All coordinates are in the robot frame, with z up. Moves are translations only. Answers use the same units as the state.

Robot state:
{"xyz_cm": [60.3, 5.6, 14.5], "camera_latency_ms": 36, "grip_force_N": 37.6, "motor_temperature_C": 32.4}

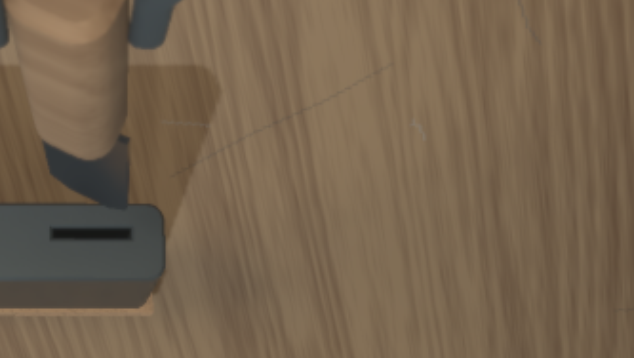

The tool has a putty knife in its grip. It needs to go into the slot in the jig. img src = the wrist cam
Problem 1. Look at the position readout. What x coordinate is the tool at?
60.3
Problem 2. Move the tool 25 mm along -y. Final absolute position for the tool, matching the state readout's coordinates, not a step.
[60.3, 3.1, 14.5]
